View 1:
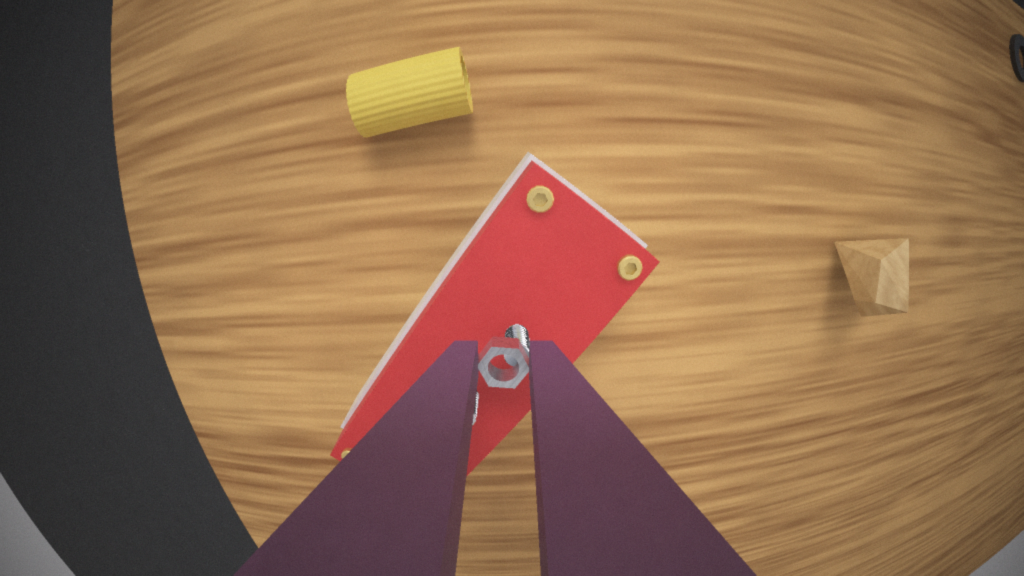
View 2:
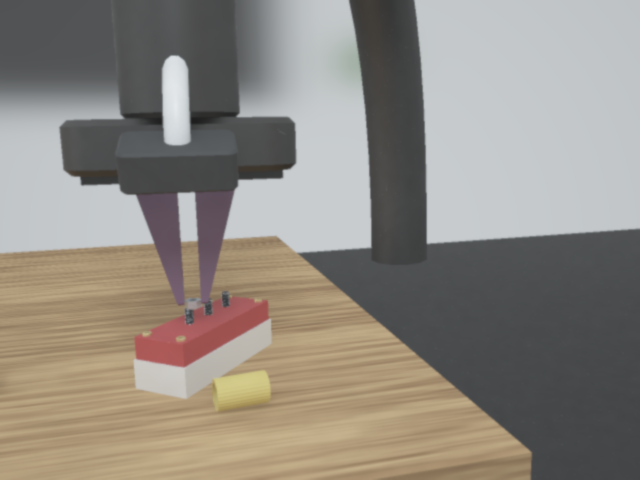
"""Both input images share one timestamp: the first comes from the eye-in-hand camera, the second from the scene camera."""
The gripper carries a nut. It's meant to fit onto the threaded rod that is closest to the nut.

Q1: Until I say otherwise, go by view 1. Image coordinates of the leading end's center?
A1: (503, 356)

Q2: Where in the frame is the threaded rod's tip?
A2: (517, 356)

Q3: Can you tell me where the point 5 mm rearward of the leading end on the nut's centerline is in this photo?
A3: (503, 367)

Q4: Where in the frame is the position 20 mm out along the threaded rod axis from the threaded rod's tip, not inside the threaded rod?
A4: (518, 409)

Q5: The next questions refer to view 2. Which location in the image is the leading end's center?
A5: (193, 307)

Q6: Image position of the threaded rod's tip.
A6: (188, 307)

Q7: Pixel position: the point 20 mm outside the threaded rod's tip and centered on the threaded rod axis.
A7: (186, 278)

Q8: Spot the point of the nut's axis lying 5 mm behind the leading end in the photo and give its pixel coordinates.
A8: (192, 300)

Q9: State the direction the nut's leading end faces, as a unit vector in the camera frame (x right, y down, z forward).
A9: [0.02, 0.98, 0.18]

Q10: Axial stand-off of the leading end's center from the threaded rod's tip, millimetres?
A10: 0.1 mm

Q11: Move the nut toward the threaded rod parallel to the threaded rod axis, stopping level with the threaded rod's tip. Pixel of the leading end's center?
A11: (193, 307)

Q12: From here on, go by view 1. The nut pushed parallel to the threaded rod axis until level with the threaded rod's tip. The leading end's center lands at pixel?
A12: (503, 356)
